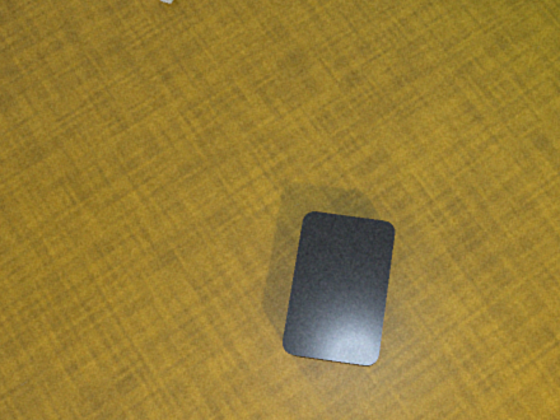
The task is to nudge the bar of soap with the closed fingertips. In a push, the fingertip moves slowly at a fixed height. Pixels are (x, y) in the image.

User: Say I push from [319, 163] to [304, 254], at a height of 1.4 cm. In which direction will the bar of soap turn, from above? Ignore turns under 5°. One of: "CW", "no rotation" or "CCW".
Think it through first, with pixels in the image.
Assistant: In the image, it goes mostly down.
The center of mass is at [340, 289].
The push's line passes left of the center of mass.
Pushing down, left of the center of mass, turns it counterclockwise.
Answer: CCW
